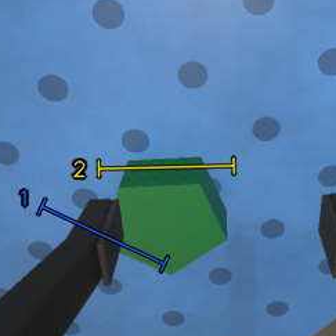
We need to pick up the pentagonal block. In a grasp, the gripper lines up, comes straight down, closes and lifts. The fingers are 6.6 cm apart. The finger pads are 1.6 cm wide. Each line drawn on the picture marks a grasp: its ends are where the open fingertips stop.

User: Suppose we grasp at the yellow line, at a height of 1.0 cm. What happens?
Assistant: It's held firmly, and lifts cleanly.
